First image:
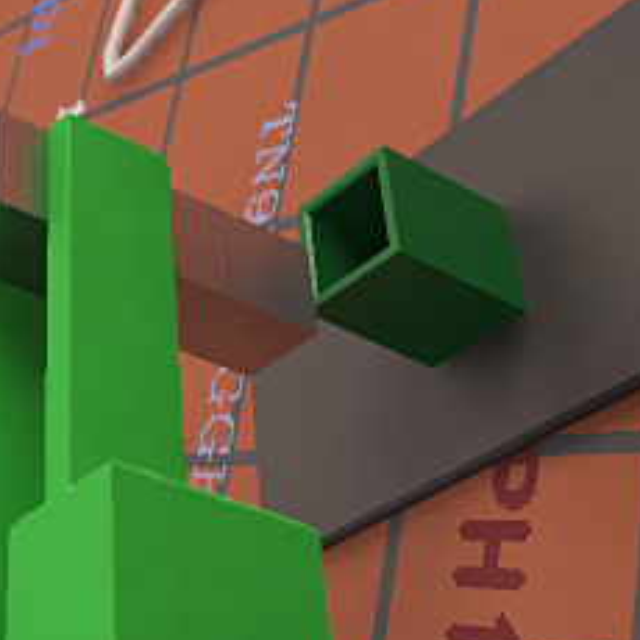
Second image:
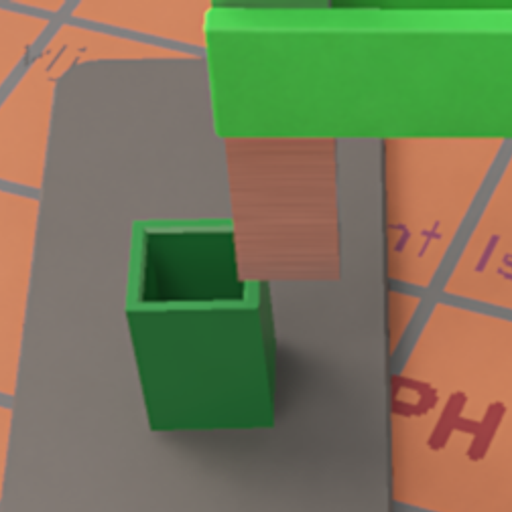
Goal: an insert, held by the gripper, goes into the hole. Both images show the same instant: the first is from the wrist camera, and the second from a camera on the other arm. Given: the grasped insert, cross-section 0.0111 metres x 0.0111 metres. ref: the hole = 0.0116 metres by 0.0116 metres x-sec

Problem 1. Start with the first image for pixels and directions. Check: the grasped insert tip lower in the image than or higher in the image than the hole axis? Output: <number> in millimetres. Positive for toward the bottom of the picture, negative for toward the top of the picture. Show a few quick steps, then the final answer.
Tip at (278, 312), hole at (344, 228)
Gap along the axis ≈ 6.9 mm
Pushed straight in, it lands at (325, 333)
Its miss has a component of 103.1 px toward the bottom of the picture
Scale that way ≈ 8.78 px/mm
Offset = 103.1 / 8.78 = 11.7 mm
Final answer: 11.7

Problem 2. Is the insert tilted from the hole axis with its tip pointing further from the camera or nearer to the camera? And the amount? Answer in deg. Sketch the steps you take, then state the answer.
If it were straight, the insert would be seen about 55° from end-on
It's seen about 54° from end-on
Its back end leans 55 - 54 = 1° nearer to the camera, so its tip points further from the camera
Final answer: further, 1 deg

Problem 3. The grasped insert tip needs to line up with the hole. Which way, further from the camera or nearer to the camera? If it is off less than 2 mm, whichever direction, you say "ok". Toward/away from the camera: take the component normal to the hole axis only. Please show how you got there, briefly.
The first image: tip at (278, 312), hole at (344, 228)
The second image: tip at (290, 245), hole at (194, 263)
Let g be the gap along the axis, d the offset away from the first image's camera, and s the offset downward in the first image
s ≈ 11.7 mm
In the first image it looks 2.4 mm out along the axis: 0.81 g + 0.59 d - 0.03 s = 2.4
In the second image it looks 0.6 mm out along the axis: 0.74 g - 0.4 d - 0.54 s = 0.6
Solving: g = 6.8 mm, d = -4.7 mm
Final answer: further

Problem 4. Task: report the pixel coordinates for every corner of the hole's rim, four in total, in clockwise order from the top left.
(306, 213), (374, 163), (386, 245), (315, 293)

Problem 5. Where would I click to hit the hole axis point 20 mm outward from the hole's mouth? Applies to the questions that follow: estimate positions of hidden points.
(209, 163)

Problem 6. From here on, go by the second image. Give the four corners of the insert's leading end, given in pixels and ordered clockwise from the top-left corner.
(241, 212), (339, 212), (339, 279), (239, 280)

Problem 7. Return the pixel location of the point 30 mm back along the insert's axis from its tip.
(273, 14)

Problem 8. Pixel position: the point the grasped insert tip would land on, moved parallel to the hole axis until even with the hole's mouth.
(295, 291)
